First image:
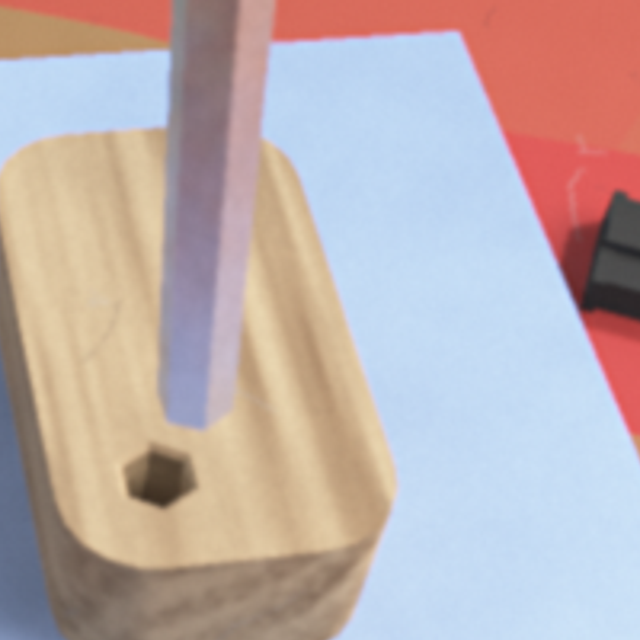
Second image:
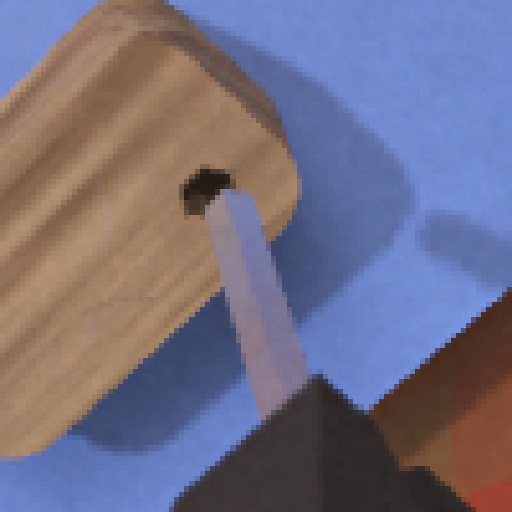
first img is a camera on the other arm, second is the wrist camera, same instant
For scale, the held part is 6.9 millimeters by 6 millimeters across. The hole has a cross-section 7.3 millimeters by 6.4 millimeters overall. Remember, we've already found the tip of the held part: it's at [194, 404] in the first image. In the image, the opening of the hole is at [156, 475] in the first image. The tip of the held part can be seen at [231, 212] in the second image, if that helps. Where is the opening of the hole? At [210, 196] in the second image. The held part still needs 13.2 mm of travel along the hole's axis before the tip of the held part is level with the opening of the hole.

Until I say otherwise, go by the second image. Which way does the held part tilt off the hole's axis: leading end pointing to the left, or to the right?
Left
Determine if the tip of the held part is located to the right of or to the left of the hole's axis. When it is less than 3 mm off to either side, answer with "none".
none
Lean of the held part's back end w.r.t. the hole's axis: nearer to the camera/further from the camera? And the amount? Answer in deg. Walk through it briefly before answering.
If it were straight, the held part would be seen about 24° from end-on
It's seen about 28° from end-on
Its back end leans 28 - 24 = 4° further from the camera, so its leading end points nearer to the camera
So: Further, 4°
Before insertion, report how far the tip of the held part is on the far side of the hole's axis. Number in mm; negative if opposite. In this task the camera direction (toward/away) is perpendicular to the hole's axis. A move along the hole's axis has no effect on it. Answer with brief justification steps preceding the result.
The second image: leading end at [231, 212], hole at [210, 196]
The first image: leading end at [194, 404], hole at [156, 475]
Let g be the gap along the axis, d the offset away from the second image's camera, and s the offset to the right in the second image
s ≈ 2.0 mm
In the second image it looks 2.4 mm out along the axis: 0.4 g + 0.92 d - 0.01 s = 2.4
In the first image it looks 6.4 mm out along the axis: 0.65 g + 0.21 d - 0.73 s = 6.4
Solving: g = 13.1 mm, d = -3.1 mm
So: -3.1
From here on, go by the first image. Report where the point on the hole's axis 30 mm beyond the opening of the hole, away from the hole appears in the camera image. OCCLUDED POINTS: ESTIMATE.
[191, 225]
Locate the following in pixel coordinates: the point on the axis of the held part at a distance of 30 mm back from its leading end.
[215, 107]
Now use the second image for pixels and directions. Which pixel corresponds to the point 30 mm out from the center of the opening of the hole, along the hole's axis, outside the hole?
[232, 300]
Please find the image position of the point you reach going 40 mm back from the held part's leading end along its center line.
[282, 385]
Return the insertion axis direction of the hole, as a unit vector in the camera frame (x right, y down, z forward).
[0.01, -0.52, 0.85]
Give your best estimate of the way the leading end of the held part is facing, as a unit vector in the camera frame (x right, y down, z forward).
[-0.03, -0.57, 0.82]
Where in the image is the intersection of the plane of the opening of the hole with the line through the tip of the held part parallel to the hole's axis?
[221, 170]
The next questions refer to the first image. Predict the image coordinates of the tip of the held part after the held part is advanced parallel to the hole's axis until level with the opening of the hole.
[178, 501]
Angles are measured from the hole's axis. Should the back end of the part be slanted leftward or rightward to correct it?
It should be slanted rightward.
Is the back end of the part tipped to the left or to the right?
left
